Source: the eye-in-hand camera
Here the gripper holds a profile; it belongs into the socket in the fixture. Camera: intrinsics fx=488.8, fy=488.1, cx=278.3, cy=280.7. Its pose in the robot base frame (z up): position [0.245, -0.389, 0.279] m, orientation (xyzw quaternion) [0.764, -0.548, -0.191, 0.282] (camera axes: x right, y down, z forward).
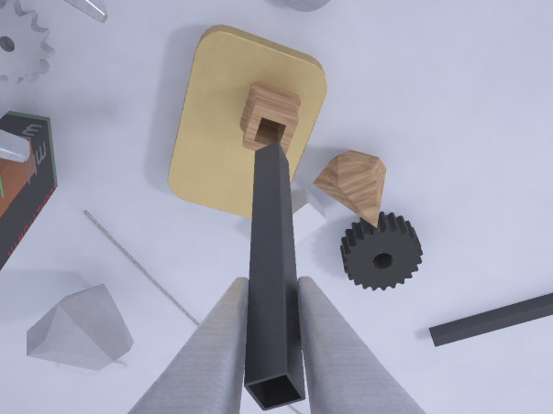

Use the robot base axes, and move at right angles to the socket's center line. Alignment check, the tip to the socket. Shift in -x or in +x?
-x

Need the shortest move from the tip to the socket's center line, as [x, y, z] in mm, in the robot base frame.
[-2.1, -0.1, 0.0]

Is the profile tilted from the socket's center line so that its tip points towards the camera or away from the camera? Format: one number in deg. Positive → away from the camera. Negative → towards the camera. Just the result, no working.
0

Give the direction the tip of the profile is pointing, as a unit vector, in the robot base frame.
[0.00, 0.00, -1.00]

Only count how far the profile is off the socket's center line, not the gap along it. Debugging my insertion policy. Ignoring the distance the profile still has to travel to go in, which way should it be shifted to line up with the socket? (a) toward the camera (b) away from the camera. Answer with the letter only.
b

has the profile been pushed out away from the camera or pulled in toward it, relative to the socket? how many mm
pulled in toward the camera, 2.0 mm

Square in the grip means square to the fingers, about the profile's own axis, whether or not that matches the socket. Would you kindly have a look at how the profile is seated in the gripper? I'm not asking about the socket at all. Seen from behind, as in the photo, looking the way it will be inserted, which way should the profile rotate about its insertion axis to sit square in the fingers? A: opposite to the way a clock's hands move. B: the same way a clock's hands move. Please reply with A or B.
B

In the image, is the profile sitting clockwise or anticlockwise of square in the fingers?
anticlockwise

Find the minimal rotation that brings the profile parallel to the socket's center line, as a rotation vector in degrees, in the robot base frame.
[0, 0, 0]

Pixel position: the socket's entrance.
[270, 133]

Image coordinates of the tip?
[271, 157]

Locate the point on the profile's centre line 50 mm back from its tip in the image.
[272, 232]

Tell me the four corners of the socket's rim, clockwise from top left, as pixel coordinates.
[261, 117], [286, 125], [278, 148], [253, 140]

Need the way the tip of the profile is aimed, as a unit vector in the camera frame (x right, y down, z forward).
[-0.02, -0.64, 0.77]

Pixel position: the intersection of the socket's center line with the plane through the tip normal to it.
[270, 162]

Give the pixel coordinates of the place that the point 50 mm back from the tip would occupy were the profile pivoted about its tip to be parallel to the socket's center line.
[272, 232]

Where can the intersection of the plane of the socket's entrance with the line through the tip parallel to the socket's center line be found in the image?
[271, 128]

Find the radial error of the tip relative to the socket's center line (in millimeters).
2.1 mm
